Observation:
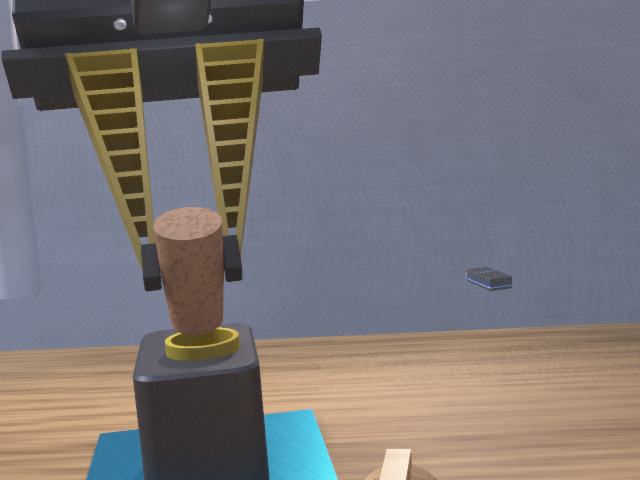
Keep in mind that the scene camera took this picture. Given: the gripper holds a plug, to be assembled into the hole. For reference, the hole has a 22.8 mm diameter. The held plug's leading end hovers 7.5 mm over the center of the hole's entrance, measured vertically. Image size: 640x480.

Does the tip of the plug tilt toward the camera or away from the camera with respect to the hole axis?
Away
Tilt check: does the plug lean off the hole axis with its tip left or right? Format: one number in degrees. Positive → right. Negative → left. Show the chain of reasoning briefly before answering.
Tip at [197, 320]
30 mm back along its center line: [190, 248]
If it were straight, that would be at [189, 238]
The difference has a component of 0.0 px left
At about 2.89 px/mm, that's 0.0 / 2.89 = 0.0 mm
Its back end leans asin(0.0 / 30) = 0° that way
Answer: 0
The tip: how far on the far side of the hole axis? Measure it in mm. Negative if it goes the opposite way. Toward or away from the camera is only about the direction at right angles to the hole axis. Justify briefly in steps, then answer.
Tip at [197, 320], hole at [201, 337]
Gap along the axis ≈ 7.5 mm
Pushed straight in, it lands at [199, 340]
Its miss has a component of 2.4 px toward the camera
Scale that way ≈ 0.71 px/mm
Offset = 2.4 / 0.71 = 3.4 mm
Answer: -3.4
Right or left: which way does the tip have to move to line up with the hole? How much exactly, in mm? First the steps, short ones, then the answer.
Tip at [197, 320], hole at [201, 337]
Gap along the axis ≈ 7.5 mm
Pushed straight in, it lands at [199, 340]
Its miss has a component of 2.8 px left
Scale that way ≈ 2.77 px/mm
Offset = 2.8 / 2.77 = 1.0 mm
Answer: Right, 1.0 mm
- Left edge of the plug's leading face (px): [171, 322]
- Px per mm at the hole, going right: 2.8
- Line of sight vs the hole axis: 75°
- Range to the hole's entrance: 34.1 cm
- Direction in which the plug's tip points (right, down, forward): [0.02, 0.87, 0.50]
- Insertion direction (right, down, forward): [0.07, 0.98, 0.17]
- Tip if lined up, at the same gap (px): [199, 317]
